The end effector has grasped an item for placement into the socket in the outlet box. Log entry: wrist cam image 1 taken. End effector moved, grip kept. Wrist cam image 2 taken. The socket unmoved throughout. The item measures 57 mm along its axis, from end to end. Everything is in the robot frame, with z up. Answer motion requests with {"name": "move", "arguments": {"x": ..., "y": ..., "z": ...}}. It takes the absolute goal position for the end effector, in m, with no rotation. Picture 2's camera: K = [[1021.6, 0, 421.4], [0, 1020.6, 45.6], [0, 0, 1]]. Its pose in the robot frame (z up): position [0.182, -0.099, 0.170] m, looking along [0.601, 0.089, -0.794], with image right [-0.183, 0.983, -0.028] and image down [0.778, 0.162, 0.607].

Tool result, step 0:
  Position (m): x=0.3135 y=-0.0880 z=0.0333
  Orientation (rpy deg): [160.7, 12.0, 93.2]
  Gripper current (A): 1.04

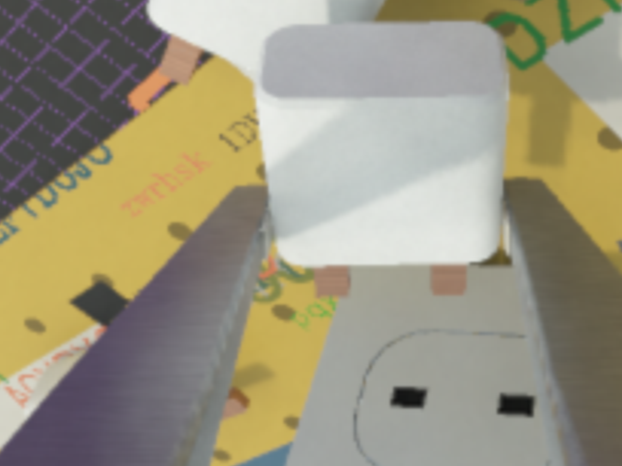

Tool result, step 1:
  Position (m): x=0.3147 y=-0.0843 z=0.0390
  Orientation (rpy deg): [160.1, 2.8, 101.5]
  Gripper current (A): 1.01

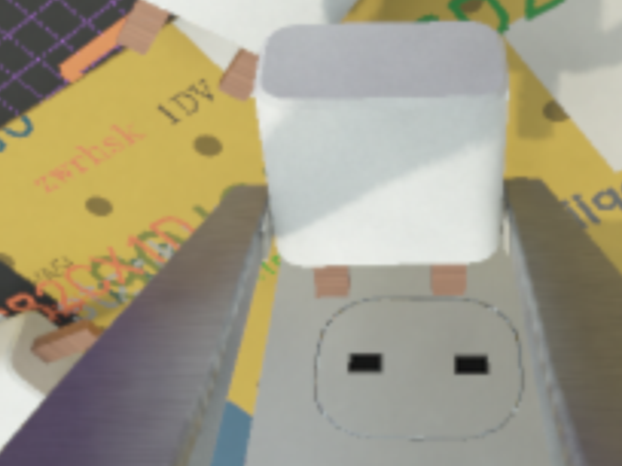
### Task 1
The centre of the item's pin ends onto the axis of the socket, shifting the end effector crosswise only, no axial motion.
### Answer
{"name": "move", "arguments": {"x": 0.3138, "y": -0.0796, "z": 0.0375}}
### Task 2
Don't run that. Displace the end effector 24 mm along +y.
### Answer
{"name": "move", "arguments": {"x": 0.3147, "y": -0.0603, "z": 0.0390}}
